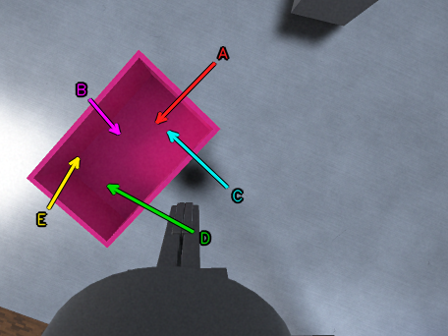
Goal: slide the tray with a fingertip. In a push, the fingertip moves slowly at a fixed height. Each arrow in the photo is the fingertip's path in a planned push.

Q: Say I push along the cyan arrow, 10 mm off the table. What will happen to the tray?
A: It slides, and turns counterclockwise by about 25° (seen from above).
